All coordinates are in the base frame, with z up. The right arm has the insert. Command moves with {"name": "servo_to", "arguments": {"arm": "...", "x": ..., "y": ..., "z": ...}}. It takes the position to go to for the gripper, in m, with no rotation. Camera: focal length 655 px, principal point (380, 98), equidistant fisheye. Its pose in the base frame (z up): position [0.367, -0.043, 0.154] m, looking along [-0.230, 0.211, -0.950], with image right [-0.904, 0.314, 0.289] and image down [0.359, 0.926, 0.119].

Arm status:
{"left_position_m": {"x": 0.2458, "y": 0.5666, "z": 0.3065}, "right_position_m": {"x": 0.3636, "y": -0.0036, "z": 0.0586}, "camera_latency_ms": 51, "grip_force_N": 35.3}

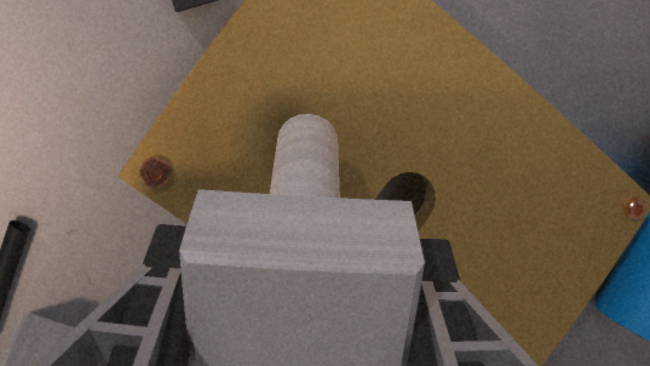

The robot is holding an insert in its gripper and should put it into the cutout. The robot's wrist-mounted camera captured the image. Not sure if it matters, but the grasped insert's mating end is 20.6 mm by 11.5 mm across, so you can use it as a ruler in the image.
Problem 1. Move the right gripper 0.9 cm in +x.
{"name": "servo_to", "arguments": {"arm": "right", "x": 0.3726, "y": -0.0036, "z": 0.0586}}

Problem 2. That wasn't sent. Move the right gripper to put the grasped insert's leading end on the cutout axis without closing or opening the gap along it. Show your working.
Now at {"x": 0.3636, "y": -0.0036, "z": 0.0586}
Move by {"x": -0.0150, "y": 0.0222, "z": 0.0000}
x: 0.3636 - 0.0150 = 0.3486
y: -0.0036 + 0.0222 = 0.0186
z: 0.0586 + 0.0000 = 0.0586
So: {"name": "servo_to", "arguments": {"arm": "right", "x": 0.3486, "y": 0.0186, "z": 0.0586}}

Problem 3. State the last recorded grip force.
35.3 N
